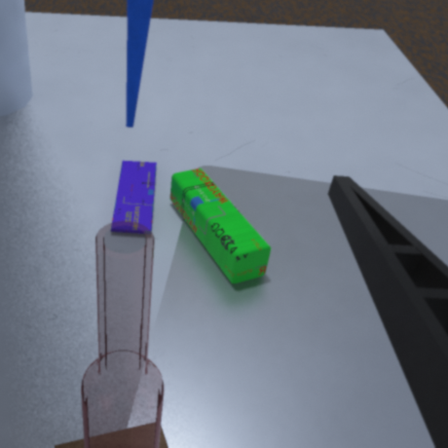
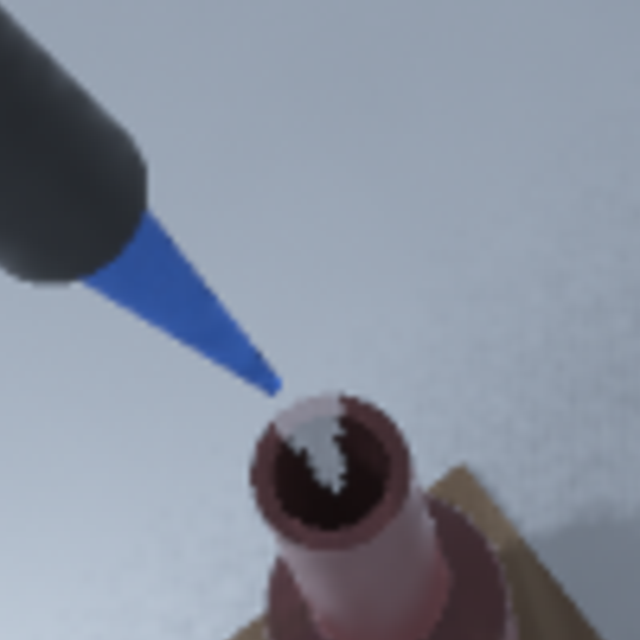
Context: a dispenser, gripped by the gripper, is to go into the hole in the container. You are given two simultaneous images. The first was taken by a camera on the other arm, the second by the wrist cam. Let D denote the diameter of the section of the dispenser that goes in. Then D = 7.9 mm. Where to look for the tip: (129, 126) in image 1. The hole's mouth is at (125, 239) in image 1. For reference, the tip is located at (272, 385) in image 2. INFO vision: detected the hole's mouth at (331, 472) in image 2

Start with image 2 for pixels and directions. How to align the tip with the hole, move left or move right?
right
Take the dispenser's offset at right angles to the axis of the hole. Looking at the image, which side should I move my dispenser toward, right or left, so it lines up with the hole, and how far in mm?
Right, 1.7 mm
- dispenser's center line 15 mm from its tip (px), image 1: (136, 51)
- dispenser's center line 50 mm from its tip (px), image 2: (50, 188)
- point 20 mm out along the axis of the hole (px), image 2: (306, 413)
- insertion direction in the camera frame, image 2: [0.00, 0.31, 0.95]
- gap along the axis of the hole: 28.8 mm
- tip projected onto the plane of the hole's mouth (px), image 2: (311, 473)
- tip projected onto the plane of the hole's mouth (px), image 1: (127, 234)
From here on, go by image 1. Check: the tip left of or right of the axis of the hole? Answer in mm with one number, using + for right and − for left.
0.6
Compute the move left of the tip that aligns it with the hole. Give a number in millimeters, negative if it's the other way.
0.6
